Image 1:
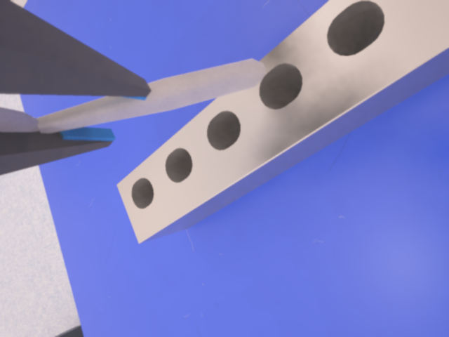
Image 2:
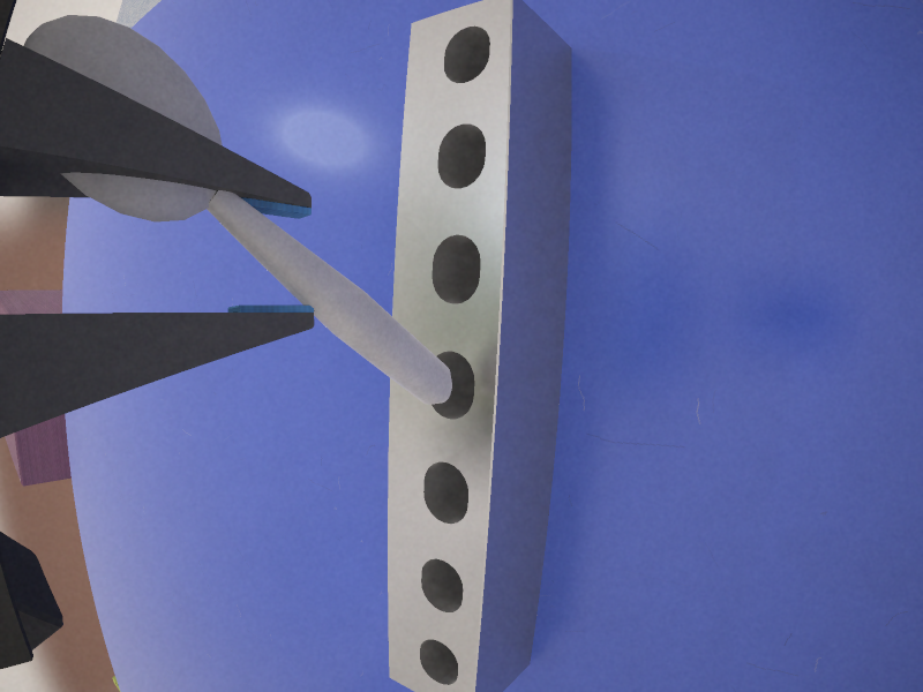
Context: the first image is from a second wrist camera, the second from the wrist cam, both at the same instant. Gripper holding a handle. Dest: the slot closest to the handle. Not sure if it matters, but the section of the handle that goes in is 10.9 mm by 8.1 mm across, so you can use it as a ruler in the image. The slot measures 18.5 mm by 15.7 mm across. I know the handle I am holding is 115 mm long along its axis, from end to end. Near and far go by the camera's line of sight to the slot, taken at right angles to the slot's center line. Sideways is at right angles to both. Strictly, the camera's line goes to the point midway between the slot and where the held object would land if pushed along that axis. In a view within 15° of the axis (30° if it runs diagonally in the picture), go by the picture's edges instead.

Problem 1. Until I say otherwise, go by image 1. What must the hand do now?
Swing the handle's back end 27° up in the image and 17° towards the camera, pivoting on its leading end. Twist it 7° clockwise, as seen from its back end. Shift the handle 4.5 mm towards the camera. Then push it straight in.
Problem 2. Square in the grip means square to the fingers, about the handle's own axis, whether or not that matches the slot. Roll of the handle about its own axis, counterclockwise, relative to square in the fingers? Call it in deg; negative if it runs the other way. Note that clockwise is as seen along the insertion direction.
-1
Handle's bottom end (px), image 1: [260, 71]
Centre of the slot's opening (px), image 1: [279, 86]
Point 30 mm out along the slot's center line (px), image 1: [237, 70]
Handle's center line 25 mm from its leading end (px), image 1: [200, 86]
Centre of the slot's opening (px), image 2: [450, 385]
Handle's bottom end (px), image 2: [443, 391]
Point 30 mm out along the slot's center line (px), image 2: [371, 399]
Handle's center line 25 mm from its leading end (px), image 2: [383, 341]
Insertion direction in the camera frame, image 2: [0.58, -0.05, 0.82]
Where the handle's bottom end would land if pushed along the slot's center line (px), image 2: [465, 386]
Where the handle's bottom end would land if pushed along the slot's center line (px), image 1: [273, 76]
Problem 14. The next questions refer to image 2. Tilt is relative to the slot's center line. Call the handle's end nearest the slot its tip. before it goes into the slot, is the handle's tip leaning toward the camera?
no
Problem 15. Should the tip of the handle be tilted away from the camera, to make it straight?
No
